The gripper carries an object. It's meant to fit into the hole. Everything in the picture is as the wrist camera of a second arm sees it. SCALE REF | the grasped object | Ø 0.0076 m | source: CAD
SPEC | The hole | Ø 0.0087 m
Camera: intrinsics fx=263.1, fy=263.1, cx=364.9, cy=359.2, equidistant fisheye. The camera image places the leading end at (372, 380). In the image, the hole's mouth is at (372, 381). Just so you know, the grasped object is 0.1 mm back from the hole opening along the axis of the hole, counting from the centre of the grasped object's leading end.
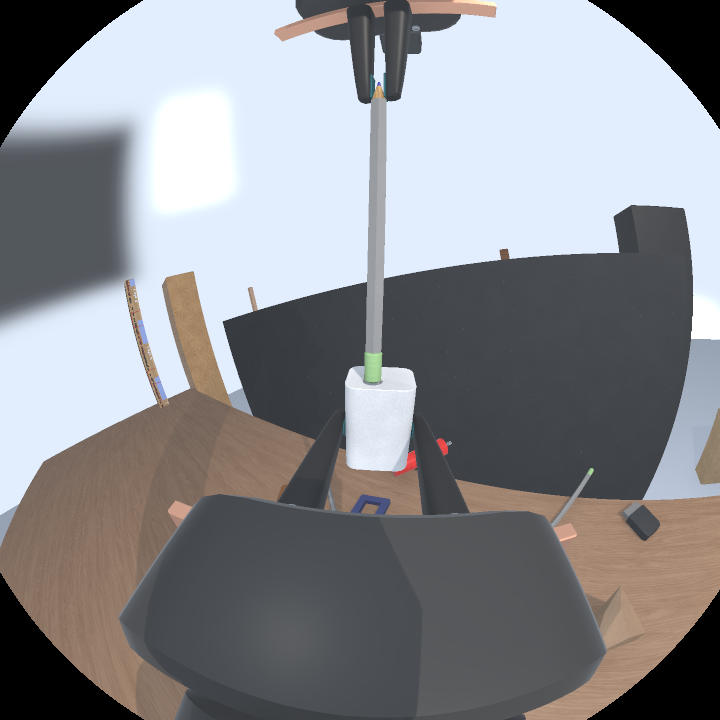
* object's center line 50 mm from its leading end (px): (375, 266)
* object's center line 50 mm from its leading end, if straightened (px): (375, 266)
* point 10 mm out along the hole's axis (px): (373, 360)

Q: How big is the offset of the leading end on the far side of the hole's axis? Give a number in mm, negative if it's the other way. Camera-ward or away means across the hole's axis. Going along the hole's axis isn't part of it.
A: 0.0

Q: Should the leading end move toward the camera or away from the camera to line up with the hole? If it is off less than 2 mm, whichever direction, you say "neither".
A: neither
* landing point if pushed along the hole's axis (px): (372, 381)
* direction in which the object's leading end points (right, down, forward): [-0.02, 0.94, 0.34]
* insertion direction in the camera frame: [-0.02, 0.94, 0.34]

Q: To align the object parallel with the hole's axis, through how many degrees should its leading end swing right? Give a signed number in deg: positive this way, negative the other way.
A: 0
